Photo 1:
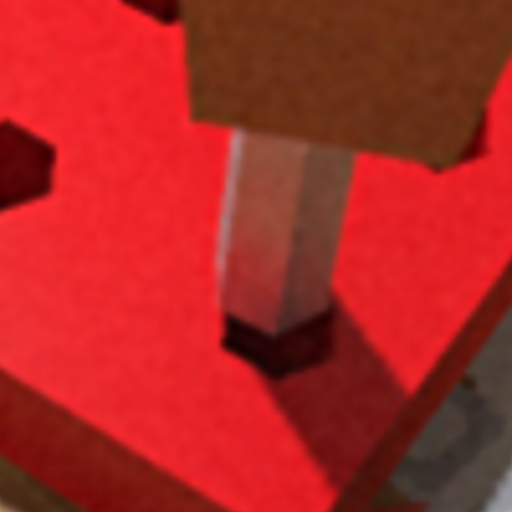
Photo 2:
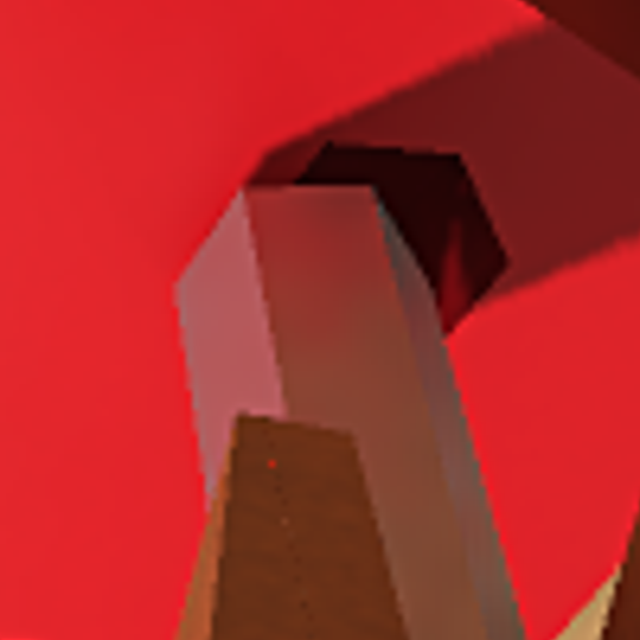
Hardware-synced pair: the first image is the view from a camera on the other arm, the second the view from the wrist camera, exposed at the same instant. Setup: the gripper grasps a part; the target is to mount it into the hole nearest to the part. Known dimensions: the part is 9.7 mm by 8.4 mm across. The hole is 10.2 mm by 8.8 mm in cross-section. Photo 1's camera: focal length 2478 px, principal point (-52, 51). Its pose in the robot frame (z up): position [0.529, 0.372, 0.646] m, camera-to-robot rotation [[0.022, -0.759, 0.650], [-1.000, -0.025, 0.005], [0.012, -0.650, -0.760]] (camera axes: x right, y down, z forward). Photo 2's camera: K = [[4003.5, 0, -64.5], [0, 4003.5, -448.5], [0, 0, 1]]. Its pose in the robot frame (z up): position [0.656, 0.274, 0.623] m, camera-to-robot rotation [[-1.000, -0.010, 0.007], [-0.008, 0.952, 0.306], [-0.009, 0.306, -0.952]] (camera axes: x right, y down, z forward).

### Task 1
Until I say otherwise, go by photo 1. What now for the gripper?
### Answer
Turn the part 5 degrees clockwise, as seen from its tail end. Shift the part 1.2 mm right and 2.8 mm towards the camera. Then slide it straight in.
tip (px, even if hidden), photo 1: (270, 286)
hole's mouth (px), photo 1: (278, 327)
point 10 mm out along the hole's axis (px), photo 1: (293, 252)
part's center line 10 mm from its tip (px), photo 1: (282, 213)
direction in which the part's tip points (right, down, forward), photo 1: [0.01, 0.63, 0.78]
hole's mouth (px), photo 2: (378, 251)
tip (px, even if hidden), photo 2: (300, 278)
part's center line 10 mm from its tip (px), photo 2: (330, 417)
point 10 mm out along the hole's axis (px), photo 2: (405, 383)
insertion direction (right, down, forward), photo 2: [0.01, -0.31, 0.95]
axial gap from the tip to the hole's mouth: 1.1 mm
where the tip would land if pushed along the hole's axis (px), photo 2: (298, 264)
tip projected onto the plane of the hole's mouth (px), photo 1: (268, 295)
